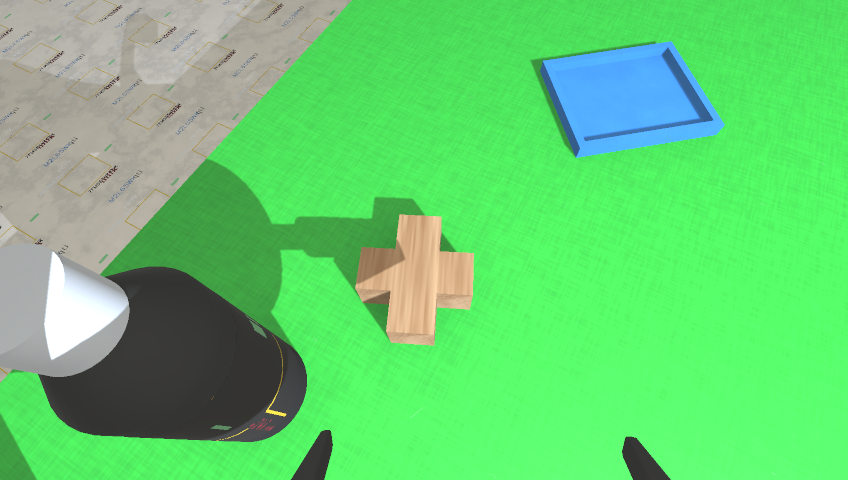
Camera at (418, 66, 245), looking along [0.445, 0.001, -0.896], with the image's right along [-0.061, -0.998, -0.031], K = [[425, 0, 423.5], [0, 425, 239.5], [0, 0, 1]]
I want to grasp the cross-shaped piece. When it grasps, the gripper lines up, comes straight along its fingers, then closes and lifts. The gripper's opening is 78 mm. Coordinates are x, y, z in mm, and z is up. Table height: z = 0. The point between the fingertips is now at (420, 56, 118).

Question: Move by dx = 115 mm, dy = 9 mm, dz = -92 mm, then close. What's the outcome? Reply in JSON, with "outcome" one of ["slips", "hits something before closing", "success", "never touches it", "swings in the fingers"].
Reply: {"outcome": "success"}

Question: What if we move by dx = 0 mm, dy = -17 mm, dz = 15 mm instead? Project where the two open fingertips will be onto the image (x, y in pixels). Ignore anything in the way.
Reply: (389, 431) and (721, 438)
